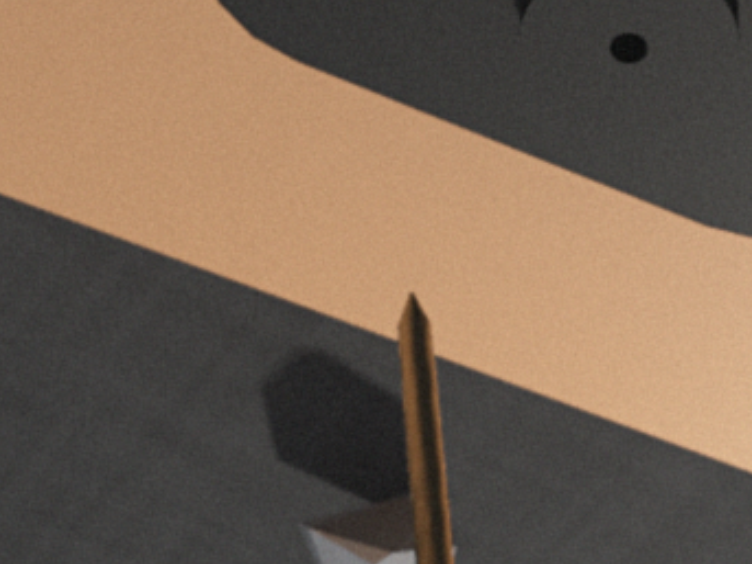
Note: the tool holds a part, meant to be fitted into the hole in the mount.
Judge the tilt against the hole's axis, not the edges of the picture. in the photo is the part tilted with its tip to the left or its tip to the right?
left
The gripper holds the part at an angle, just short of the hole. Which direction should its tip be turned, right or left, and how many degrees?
Right, 8 degrees
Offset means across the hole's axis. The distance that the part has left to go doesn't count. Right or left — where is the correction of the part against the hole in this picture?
Right
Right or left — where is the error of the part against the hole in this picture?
Left
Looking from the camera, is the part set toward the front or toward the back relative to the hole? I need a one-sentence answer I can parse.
It is set toward the back.
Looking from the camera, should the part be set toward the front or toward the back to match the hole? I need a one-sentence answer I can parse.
It should be set toward the front.
